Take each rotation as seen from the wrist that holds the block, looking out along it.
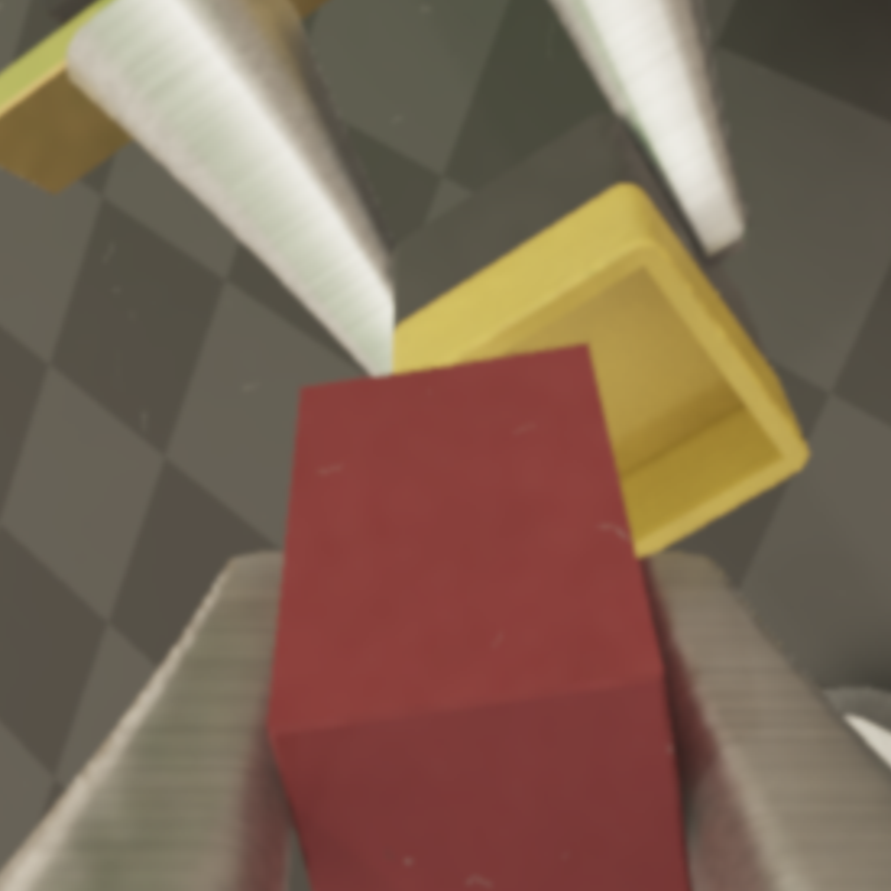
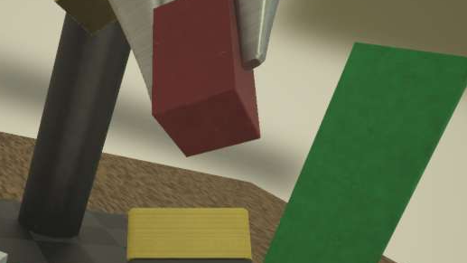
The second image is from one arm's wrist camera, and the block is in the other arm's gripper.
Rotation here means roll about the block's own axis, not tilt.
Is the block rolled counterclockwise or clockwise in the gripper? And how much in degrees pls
10.3° counterclockwise
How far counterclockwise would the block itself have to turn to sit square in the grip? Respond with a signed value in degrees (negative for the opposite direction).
-10.3
